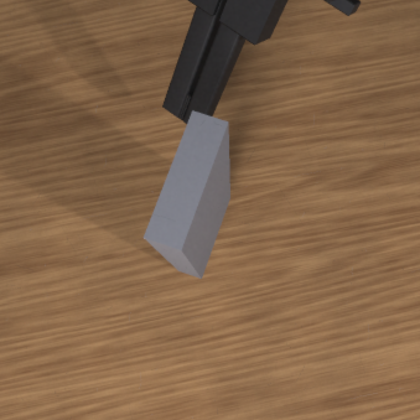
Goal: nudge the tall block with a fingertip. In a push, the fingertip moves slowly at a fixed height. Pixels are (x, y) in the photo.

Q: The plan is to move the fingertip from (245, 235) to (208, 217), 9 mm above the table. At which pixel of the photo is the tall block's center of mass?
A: (198, 212)

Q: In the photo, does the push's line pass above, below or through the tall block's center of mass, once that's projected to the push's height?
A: Above it

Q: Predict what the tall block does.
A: It slides, and turns counterclockwise by about 40° (seen from above).
